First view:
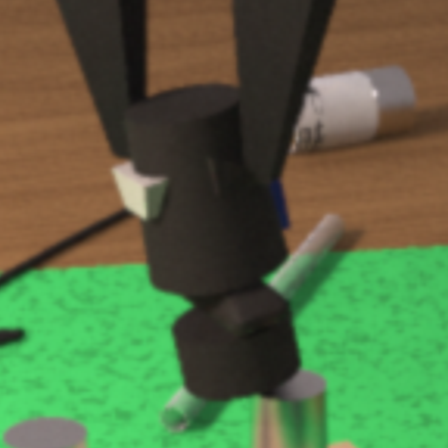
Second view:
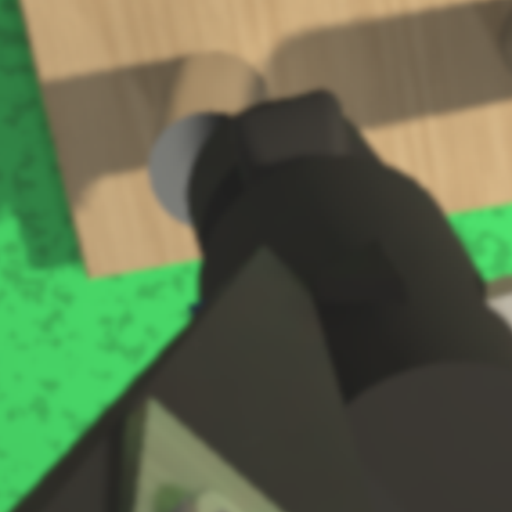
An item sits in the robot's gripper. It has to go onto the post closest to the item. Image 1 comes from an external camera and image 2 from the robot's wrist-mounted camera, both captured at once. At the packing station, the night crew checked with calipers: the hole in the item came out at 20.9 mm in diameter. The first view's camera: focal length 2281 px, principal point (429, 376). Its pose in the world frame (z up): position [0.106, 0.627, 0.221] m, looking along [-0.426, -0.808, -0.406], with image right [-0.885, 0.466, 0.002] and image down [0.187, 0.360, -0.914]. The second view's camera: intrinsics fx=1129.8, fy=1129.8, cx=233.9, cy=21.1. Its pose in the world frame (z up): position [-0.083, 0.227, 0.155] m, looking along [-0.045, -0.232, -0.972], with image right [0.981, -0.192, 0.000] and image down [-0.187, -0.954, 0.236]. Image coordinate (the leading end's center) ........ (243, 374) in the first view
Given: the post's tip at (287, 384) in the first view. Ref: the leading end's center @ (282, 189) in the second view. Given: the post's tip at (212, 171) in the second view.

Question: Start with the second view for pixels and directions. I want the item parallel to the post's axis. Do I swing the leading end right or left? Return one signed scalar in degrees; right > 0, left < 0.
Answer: 9
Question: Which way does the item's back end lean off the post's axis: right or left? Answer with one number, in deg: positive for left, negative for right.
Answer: -9
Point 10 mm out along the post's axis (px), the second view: (210, 197)
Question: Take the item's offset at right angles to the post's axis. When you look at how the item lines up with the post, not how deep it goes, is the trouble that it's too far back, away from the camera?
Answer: Yes
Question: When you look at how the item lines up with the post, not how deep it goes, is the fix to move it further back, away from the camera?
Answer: No
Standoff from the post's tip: 3.3 mm
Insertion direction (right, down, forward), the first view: [0.00, 0.91, 0.41]
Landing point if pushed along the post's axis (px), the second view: (281, 181)
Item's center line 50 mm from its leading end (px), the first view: (200, 180)
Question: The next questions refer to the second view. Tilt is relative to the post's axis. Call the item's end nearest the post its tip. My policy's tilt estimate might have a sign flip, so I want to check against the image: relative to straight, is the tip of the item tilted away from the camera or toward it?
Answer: The tip is tilted toward the camera.
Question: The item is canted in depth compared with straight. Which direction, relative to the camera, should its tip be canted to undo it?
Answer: Away from the camera
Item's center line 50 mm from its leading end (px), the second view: (379, 378)
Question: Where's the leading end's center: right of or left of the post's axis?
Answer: Right
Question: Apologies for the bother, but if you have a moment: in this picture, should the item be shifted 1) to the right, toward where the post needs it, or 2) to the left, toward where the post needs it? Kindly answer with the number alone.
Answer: 2
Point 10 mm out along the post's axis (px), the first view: (286, 346)
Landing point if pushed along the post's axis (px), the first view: (243, 386)
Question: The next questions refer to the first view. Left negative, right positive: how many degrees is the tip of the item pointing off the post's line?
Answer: 10°
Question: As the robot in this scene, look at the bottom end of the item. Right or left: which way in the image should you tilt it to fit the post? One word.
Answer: left
